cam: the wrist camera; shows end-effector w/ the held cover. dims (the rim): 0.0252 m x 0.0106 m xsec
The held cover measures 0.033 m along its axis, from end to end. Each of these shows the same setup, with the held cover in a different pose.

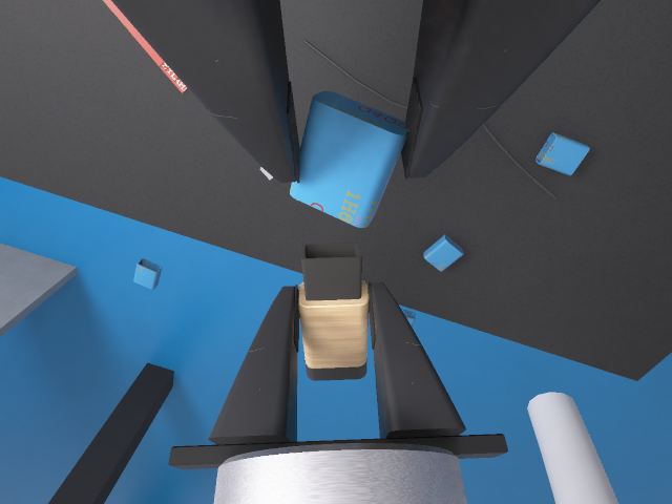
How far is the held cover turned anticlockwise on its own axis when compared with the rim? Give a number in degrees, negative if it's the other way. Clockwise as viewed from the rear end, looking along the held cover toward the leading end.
-22

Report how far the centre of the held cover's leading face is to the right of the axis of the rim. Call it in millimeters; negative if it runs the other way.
+1

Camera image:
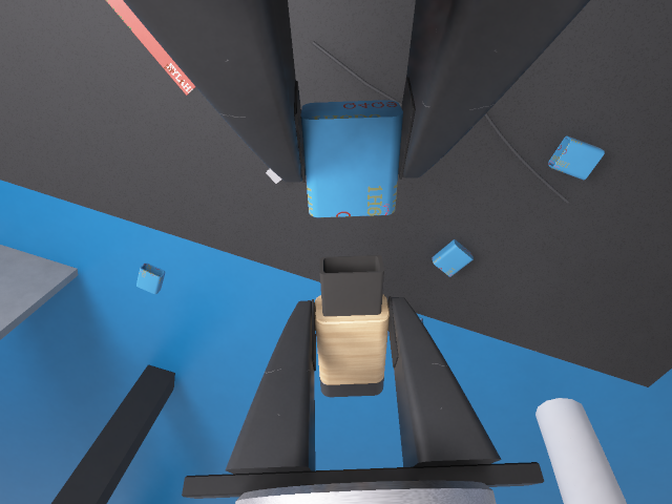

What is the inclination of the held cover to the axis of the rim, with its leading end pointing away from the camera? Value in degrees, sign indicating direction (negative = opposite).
0

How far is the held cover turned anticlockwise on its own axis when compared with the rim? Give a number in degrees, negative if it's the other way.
0

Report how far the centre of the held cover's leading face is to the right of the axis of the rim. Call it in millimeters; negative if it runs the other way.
0

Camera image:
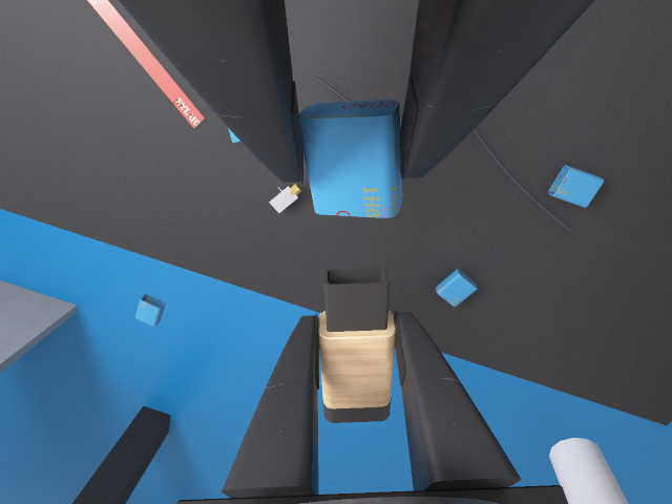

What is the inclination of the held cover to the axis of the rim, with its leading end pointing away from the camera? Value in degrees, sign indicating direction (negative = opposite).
+4

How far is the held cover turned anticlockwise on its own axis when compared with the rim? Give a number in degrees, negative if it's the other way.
-20

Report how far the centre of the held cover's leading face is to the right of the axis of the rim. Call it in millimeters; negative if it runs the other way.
+1

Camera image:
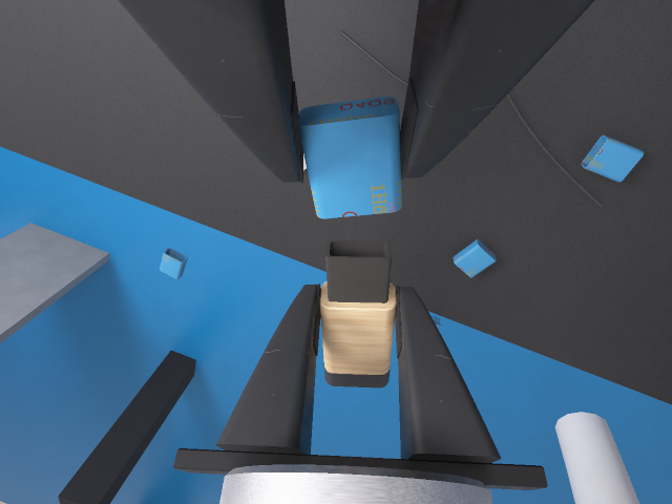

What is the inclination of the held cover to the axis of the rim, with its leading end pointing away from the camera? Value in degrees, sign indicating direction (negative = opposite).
+3

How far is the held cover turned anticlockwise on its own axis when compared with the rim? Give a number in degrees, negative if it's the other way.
+1

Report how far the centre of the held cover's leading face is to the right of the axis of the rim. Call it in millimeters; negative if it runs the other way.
0

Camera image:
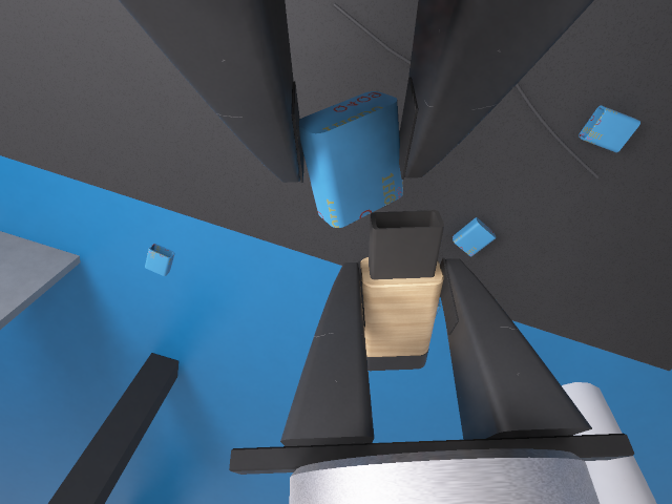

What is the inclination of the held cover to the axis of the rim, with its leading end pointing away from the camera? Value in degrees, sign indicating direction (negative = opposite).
+2

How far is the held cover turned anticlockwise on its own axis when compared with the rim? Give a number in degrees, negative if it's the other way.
+30

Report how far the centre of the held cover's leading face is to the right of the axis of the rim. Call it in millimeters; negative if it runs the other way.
-16

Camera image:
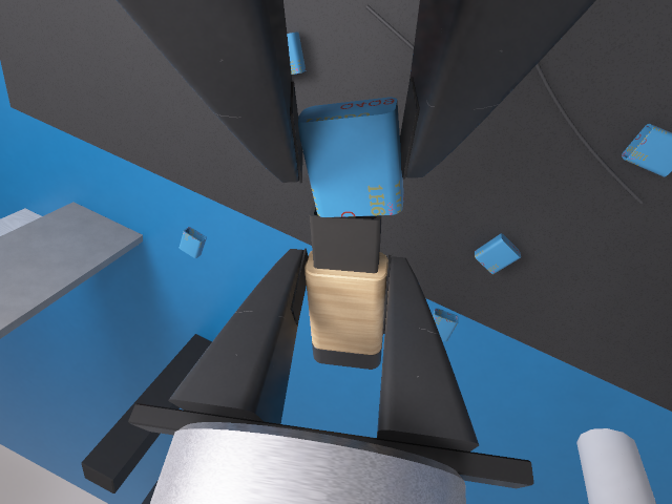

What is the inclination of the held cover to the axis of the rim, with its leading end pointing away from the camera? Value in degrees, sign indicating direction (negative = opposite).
-1

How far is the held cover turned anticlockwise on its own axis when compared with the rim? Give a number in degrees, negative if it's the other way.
-2

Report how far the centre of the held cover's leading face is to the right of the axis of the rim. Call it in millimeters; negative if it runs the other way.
+5

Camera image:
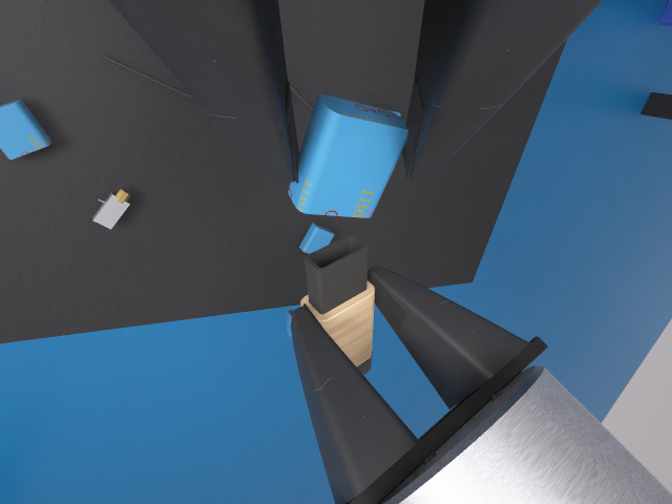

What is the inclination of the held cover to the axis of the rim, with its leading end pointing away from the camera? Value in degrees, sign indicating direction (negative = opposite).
-2

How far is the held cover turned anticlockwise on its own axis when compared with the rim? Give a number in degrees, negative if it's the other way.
-14

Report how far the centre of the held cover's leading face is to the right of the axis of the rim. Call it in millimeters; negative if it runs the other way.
-2

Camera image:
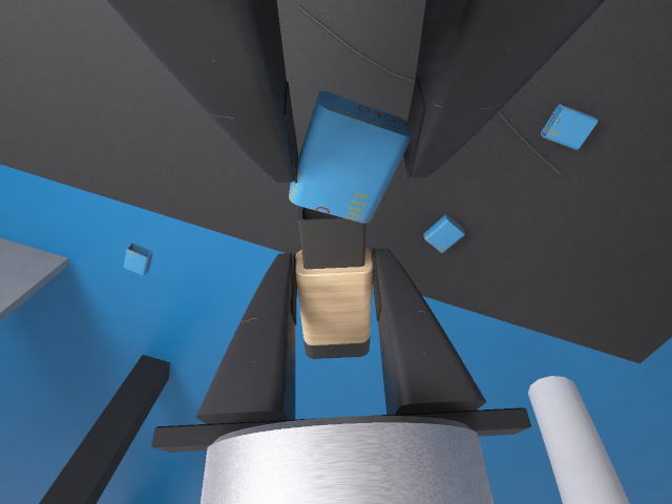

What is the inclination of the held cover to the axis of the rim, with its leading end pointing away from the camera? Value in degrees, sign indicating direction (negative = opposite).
+1

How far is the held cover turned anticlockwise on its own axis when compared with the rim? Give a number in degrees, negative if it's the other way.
-1

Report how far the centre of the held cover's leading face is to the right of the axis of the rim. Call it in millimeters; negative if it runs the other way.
0
